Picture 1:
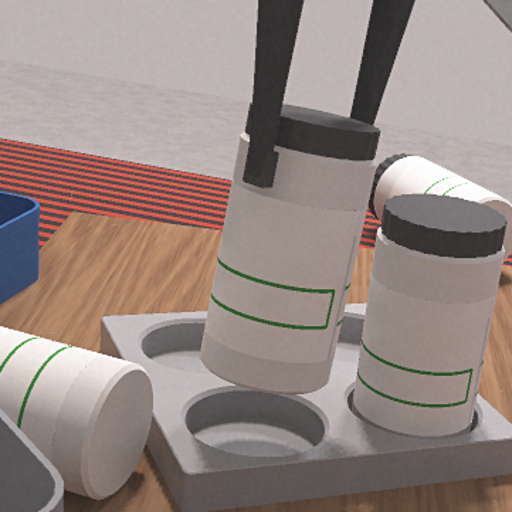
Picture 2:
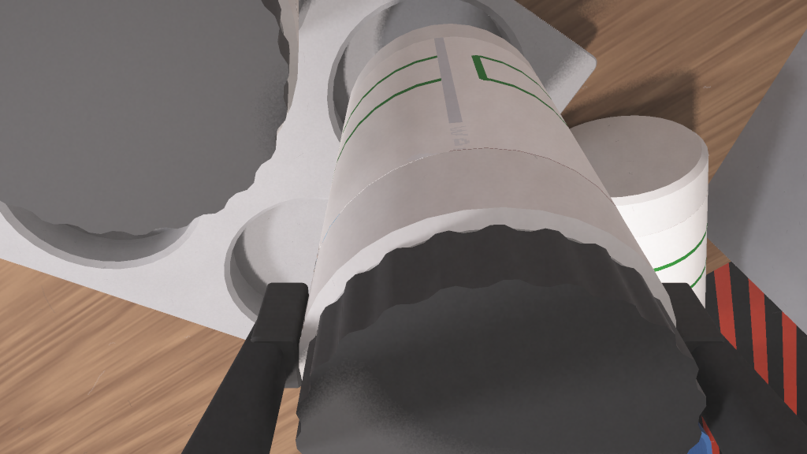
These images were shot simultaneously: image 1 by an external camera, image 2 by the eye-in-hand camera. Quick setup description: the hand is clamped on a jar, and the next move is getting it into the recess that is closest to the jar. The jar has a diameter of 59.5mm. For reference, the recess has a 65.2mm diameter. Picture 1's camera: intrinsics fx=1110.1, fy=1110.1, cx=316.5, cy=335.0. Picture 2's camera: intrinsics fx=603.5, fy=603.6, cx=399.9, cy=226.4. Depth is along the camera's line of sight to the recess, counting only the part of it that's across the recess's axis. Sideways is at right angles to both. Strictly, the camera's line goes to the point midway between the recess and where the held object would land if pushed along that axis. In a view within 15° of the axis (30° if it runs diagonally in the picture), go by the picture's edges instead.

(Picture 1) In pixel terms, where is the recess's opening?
[255, 418]

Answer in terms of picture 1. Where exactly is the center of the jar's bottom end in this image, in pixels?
[263, 370]

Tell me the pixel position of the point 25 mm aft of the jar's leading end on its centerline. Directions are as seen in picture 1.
[274, 318]

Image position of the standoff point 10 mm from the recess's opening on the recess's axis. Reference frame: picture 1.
[257, 399]

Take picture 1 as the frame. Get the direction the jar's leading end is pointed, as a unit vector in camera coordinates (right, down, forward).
[-0.20, 0.93, 0.29]

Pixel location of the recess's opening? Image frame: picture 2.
[429, 97]

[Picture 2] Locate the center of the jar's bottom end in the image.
[445, 122]

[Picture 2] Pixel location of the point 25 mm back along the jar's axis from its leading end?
[451, 158]

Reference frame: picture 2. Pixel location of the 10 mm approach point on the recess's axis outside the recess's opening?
[434, 108]

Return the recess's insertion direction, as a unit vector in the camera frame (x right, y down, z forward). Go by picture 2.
[-0.14, -0.54, 0.83]

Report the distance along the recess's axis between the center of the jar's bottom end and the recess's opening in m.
0.026 m

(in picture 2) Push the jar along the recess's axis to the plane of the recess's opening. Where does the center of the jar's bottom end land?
[429, 92]

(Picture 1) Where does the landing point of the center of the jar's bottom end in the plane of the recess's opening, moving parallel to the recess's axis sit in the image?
[258, 420]

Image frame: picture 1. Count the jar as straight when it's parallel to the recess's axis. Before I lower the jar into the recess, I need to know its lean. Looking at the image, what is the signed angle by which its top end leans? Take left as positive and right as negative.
-5°

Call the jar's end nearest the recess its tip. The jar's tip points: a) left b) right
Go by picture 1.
a

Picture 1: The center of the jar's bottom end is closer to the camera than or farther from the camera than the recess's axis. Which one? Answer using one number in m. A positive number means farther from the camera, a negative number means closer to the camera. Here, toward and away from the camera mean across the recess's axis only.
-0.001

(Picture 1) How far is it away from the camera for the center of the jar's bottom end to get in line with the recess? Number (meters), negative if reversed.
0.001

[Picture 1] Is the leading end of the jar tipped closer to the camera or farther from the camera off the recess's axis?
closer

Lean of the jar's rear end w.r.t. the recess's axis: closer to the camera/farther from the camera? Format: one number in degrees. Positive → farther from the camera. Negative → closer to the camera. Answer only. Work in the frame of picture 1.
6
